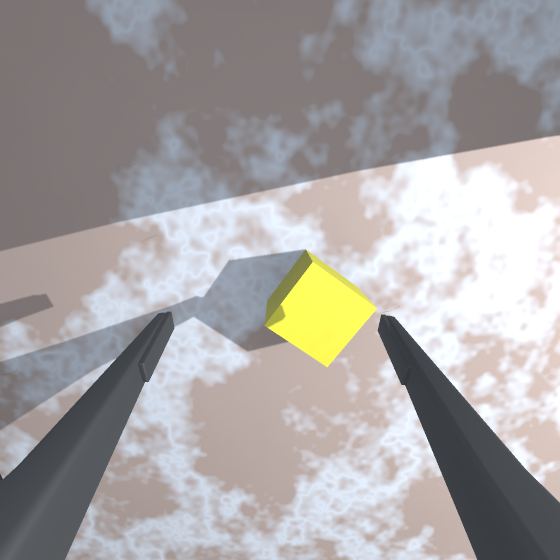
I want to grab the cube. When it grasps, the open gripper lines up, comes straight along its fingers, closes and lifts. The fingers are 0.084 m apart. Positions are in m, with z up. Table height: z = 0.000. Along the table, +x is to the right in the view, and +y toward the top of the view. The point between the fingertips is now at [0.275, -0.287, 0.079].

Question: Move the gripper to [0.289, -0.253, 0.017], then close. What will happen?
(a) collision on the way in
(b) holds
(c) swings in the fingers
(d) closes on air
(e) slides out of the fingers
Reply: d

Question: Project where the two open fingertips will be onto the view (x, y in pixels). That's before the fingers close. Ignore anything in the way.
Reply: [228, 223] and [374, 226]

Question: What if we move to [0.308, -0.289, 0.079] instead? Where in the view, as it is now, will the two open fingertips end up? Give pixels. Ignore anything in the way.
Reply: [254, 323] and [458, 326]

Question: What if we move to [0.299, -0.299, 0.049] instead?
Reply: [242, 320] and [405, 322]
